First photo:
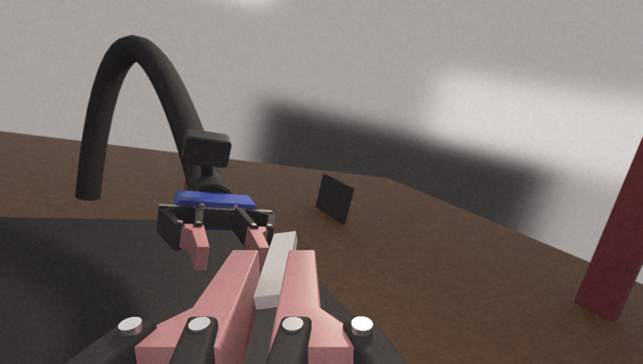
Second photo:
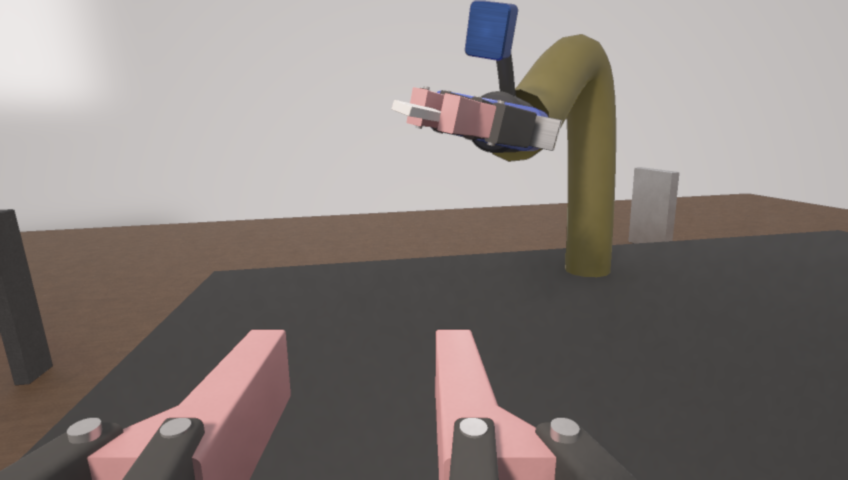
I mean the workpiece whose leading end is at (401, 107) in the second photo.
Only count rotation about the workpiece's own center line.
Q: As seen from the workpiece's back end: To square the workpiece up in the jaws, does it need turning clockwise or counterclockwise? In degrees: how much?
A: Clockwise, 8°

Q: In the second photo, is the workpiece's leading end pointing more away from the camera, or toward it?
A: Toward

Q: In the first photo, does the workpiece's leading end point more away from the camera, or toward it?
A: Away
